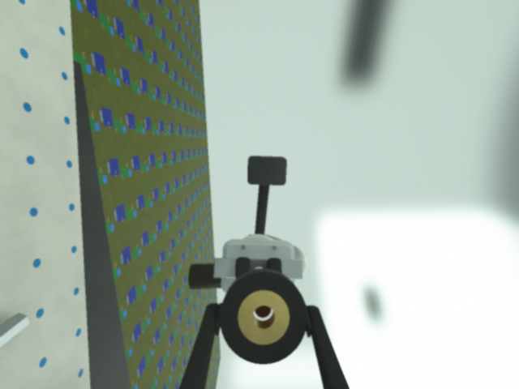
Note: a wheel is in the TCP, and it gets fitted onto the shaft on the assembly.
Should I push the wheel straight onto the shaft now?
Yes. It's lined up and straight, so push it straight on.
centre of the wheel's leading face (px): (262, 309)
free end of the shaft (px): (262, 309)
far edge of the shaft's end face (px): (263, 317)
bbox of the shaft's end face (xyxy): [254, 300, 271, 317]
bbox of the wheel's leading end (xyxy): [222, 268, 302, 352]
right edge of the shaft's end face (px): (271, 307)
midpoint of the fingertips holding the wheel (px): (262, 308)
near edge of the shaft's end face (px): (261, 300)
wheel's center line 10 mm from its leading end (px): (263, 316)
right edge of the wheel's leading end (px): (302, 304)
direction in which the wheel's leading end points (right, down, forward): [-0.02, 0.14, 0.99]
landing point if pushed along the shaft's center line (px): (262, 309)
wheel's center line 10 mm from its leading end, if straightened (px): (263, 316)
